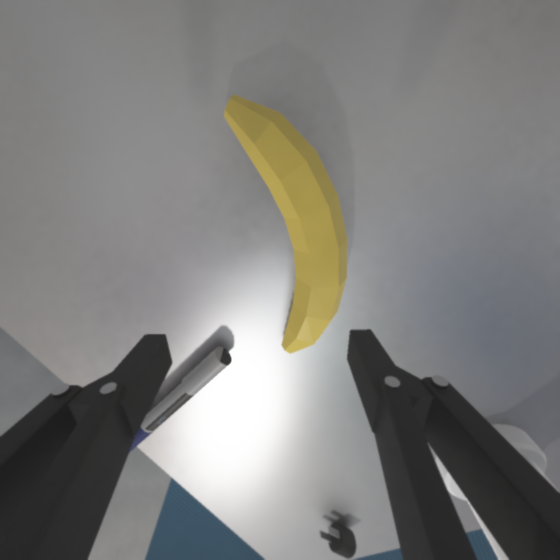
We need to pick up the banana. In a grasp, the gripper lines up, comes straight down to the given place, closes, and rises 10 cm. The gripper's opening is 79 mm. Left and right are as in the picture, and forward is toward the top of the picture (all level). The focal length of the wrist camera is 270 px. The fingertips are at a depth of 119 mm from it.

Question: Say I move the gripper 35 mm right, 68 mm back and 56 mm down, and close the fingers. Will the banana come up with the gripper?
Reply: No.

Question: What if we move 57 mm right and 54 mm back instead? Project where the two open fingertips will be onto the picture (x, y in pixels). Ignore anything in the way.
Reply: [294, 430] and [443, 426]

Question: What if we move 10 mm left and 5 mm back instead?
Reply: [148, 358] and [324, 354]

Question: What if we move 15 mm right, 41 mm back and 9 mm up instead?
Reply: [209, 429] and [374, 425]

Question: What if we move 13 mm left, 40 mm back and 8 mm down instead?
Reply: [162, 400] and [311, 397]
